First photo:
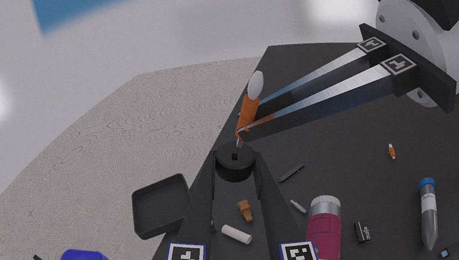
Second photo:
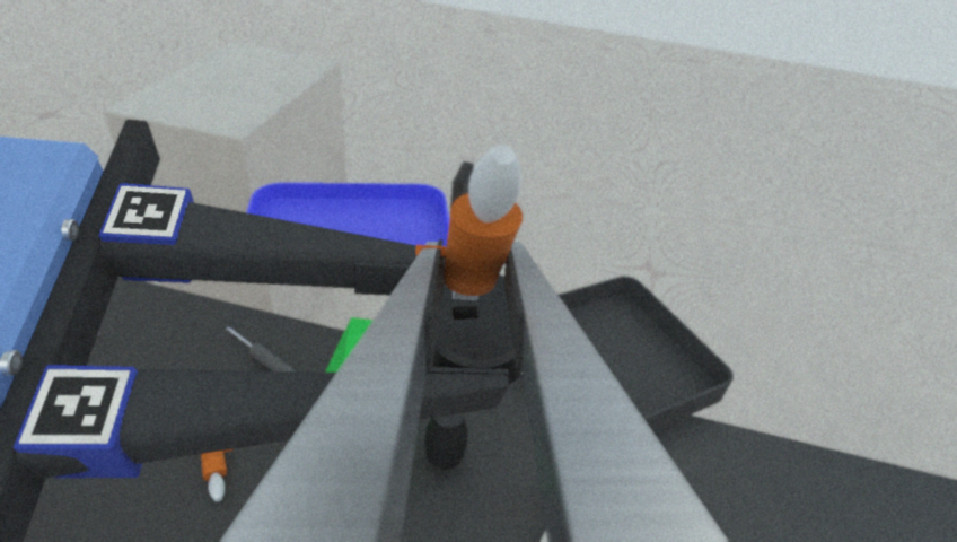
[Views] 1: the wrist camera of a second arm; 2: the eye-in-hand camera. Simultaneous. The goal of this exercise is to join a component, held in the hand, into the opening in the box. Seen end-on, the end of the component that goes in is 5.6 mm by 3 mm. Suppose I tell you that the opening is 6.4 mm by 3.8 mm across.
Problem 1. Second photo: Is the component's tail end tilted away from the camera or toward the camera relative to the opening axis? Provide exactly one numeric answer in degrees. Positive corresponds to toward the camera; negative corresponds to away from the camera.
8
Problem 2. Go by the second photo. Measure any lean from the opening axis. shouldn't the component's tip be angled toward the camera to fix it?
yes
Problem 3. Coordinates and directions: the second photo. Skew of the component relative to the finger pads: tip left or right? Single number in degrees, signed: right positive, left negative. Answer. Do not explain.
-7
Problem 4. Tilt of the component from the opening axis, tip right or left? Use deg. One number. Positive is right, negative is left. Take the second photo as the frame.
-7
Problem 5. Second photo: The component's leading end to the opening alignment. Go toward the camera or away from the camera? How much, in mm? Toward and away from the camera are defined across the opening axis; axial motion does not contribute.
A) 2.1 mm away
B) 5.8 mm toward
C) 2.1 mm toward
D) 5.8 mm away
A
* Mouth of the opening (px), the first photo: (234, 156)
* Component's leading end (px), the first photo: (239, 145)
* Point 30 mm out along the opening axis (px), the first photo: (238, 122)
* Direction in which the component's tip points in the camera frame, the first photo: [-0.20, 0.83, 0.52]
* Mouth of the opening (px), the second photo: (465, 312)
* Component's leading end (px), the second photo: (465, 294)
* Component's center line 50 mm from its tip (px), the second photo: (502, 158)
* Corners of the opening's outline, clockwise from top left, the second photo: (452, 306), (478, 305), (479, 318), (452, 319)
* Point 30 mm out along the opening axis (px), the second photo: (464, 236)
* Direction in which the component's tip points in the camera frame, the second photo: [-0.13, 0.45, 0.88]
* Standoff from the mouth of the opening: 11.3 mm
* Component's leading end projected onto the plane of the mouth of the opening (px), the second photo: (465, 319)
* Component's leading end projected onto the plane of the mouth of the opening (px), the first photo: (237, 156)
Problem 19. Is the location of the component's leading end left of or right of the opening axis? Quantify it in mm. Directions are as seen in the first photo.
Right, 2.1 mm
